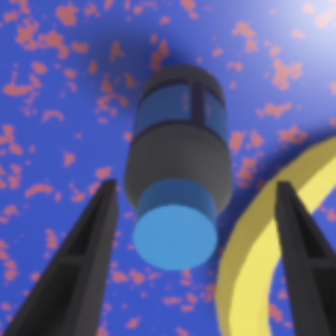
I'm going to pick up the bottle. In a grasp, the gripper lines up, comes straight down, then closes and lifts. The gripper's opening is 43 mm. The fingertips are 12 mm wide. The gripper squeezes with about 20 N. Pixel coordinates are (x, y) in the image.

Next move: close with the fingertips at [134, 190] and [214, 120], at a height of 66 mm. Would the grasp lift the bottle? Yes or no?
No
